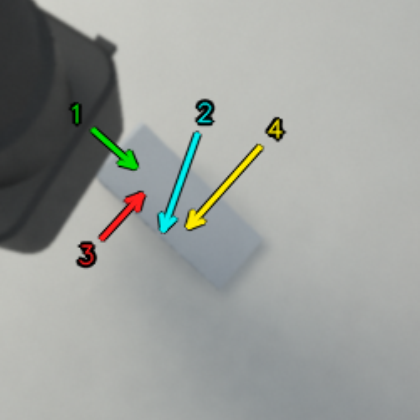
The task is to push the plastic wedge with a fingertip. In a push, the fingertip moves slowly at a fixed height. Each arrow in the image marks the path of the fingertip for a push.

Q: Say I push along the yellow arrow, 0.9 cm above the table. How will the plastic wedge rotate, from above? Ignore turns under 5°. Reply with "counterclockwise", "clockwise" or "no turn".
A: clockwise
